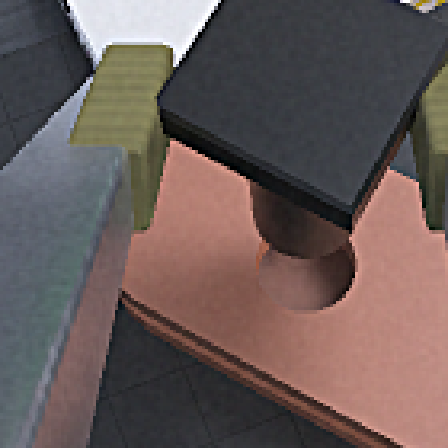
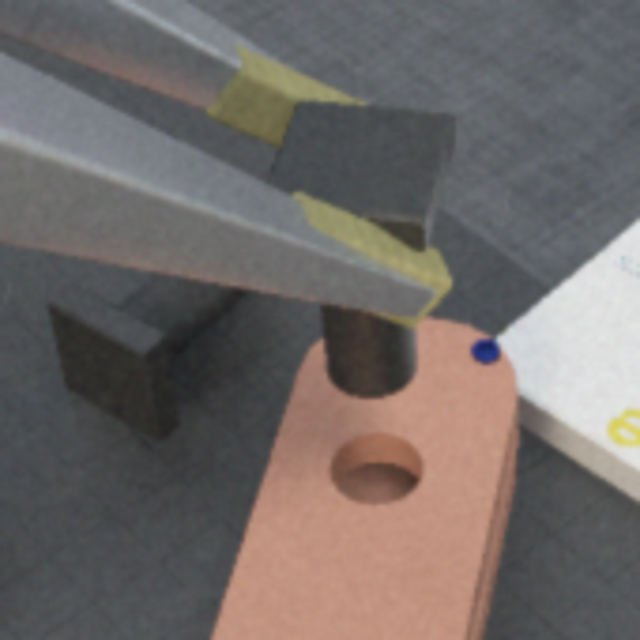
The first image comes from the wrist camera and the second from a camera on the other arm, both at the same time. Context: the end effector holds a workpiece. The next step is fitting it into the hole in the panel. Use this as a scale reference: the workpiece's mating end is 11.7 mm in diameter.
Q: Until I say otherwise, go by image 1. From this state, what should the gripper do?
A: It's lined up and straight, so slide it straight in.
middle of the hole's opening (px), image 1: (306, 263)
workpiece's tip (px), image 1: (305, 207)
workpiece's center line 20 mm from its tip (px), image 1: (305, 135)
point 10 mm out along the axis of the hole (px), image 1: (306, 238)
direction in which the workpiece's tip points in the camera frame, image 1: [0.00, 0.45, 0.89]
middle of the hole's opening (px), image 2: (376, 468)
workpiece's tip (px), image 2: (372, 365)
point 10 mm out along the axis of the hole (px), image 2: (373, 418)
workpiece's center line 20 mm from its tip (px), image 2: (364, 250)
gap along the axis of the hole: 20 mm
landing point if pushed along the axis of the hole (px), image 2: (379, 468)
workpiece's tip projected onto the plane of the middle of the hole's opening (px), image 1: (305, 261)
